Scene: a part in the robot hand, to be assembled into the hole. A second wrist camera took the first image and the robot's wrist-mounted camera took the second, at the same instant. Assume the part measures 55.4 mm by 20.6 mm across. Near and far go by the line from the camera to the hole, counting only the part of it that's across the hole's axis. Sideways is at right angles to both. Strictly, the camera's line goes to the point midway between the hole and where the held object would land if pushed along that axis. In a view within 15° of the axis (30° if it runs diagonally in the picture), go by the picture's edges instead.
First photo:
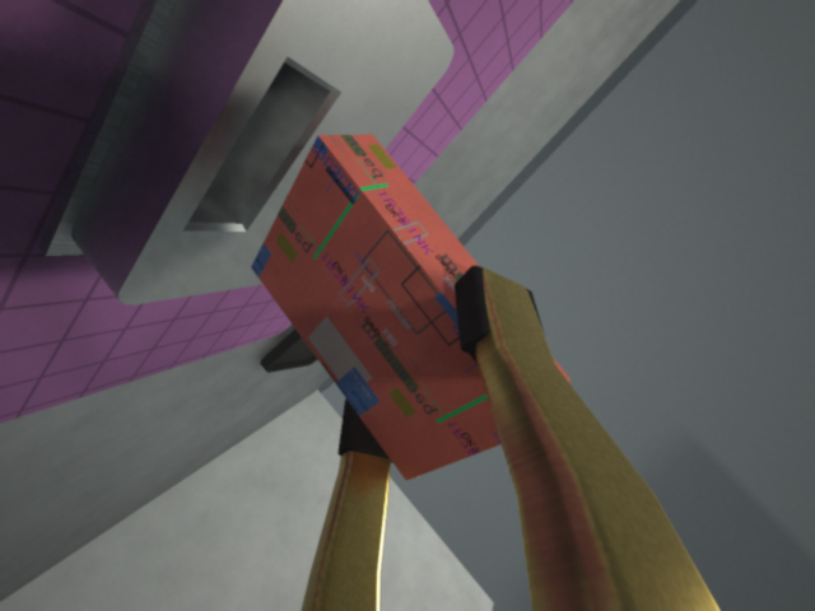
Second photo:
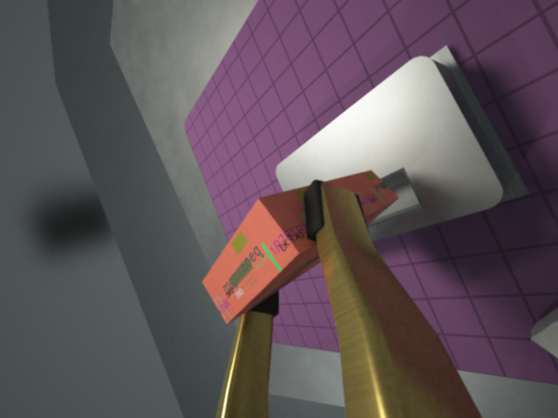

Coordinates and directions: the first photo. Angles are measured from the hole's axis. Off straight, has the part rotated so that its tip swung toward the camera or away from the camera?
Toward the camera
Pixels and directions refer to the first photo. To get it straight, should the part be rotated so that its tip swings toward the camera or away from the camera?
Away from the camera
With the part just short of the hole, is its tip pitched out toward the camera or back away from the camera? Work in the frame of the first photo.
Out toward the camera
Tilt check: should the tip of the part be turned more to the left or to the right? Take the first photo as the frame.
left
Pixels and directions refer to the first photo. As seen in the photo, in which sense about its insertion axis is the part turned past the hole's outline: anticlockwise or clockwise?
anticlockwise
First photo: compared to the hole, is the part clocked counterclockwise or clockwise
counterclockwise
